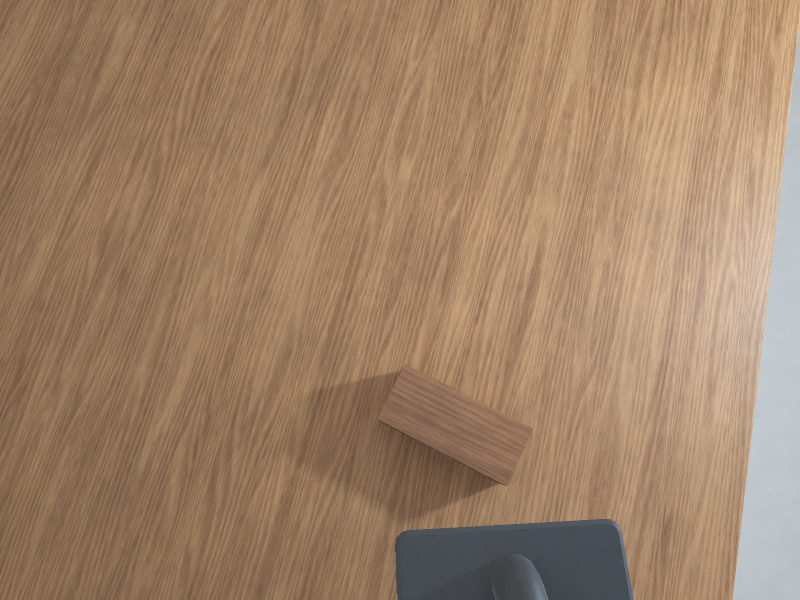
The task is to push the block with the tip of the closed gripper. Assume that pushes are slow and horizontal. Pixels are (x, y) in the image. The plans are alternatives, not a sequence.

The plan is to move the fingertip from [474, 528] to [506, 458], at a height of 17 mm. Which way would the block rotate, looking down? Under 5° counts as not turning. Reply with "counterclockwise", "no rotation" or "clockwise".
counterclockwise

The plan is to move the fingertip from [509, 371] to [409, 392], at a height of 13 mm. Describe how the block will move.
It slides, and turns counterclockwise by about 20° (seen from above).

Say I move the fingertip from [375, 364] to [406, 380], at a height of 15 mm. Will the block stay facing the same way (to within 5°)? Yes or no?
Yes
